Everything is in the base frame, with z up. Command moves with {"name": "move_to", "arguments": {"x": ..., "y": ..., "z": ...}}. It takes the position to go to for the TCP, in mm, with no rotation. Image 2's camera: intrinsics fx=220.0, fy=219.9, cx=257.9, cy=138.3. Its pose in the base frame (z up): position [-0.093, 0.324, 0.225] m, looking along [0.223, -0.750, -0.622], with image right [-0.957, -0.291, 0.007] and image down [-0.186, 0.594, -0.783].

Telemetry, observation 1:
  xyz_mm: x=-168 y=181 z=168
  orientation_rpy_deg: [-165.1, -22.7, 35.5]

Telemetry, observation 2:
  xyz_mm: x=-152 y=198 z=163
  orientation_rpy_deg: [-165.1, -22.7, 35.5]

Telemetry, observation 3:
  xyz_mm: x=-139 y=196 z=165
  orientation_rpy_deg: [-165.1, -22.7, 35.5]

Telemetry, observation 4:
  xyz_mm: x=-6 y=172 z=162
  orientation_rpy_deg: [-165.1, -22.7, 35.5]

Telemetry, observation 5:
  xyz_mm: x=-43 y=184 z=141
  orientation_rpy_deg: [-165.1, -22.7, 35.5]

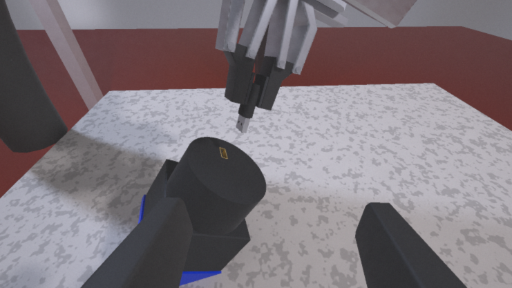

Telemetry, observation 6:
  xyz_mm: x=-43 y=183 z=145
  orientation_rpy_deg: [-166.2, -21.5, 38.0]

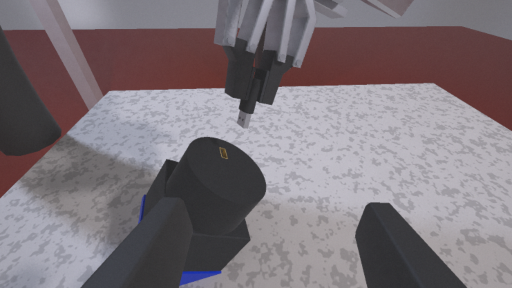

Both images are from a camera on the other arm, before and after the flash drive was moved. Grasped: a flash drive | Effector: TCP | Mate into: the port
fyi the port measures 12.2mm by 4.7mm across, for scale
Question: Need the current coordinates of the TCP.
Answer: x=-43 y=183 z=145
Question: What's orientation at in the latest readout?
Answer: [-166.2, -21.5, 38.0]
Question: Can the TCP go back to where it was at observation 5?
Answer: {"name": "move_to", "arguments": {"x": -43, "y": 184, "z": 141}}
